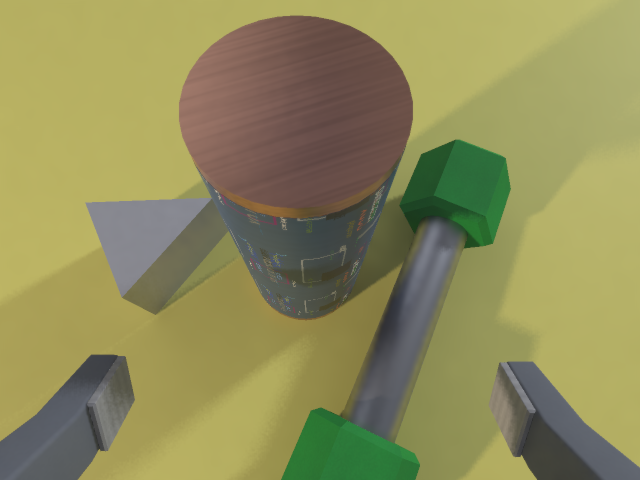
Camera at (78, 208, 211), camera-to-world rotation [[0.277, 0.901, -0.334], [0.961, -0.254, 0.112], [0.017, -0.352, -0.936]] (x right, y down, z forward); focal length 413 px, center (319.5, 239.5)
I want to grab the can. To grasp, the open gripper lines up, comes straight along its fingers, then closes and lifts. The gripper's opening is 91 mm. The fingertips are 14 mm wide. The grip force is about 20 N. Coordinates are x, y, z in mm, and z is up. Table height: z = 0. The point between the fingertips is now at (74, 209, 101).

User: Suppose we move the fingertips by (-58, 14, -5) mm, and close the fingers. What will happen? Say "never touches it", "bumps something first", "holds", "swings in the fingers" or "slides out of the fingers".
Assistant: holds

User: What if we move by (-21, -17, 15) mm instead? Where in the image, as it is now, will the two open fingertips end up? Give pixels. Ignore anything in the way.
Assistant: (17, 302) and (413, 309)

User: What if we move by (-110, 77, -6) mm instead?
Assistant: (311, 20) and (553, 26)

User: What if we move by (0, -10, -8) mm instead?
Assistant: (106, 389) and (447, 394)
